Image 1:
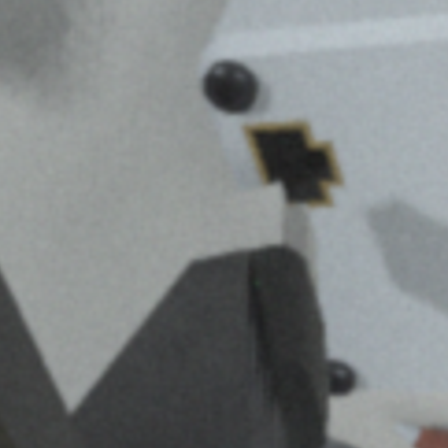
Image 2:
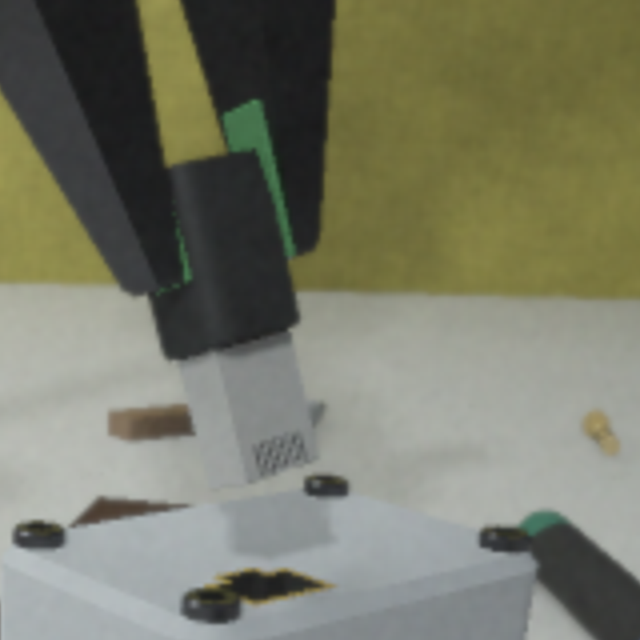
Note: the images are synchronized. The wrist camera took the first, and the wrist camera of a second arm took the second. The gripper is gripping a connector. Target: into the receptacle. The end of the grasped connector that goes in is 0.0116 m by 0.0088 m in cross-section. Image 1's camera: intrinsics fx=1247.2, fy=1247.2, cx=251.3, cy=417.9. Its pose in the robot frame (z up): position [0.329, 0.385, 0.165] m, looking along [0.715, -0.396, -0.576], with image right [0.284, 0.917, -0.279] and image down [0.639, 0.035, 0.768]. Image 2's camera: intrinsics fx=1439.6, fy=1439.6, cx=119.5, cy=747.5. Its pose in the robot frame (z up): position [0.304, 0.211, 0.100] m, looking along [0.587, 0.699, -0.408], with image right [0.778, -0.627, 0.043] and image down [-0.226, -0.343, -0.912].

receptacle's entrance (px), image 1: x=289, y=166
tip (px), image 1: x=265, y=229
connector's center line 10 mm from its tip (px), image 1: x=265, y=276
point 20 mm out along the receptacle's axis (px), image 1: x=244, y=277
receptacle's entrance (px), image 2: x=270, y=586
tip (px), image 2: x=265, y=475
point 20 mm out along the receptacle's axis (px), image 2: x=286, y=416
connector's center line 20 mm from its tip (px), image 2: x=222, y=298
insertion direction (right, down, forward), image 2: [-0.04, 0.91, 0.41]
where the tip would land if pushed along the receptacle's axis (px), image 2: x=255, y=585
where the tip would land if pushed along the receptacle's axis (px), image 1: x=294, y=157
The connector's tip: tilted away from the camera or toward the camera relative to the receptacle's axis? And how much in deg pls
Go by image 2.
toward, 8°
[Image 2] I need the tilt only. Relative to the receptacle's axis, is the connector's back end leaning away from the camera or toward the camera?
away
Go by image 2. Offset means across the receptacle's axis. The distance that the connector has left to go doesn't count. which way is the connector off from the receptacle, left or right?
left
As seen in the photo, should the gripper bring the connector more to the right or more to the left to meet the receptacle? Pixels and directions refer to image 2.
It should bring it more to the right.
